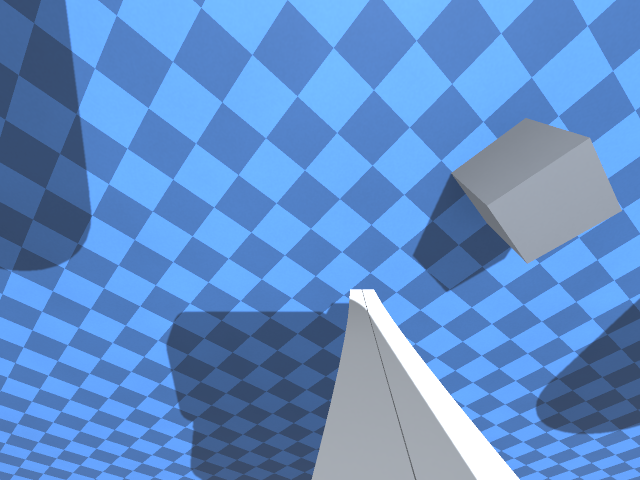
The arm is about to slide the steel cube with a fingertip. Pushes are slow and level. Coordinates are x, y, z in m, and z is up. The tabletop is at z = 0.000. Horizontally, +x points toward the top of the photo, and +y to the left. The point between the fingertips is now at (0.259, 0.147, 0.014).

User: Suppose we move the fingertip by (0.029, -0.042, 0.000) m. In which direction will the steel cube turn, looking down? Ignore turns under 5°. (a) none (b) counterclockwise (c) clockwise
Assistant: b

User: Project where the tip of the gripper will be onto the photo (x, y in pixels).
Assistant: (515, 228)

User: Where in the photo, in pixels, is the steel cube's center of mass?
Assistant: (526, 189)

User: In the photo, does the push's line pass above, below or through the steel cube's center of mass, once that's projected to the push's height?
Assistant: Below it
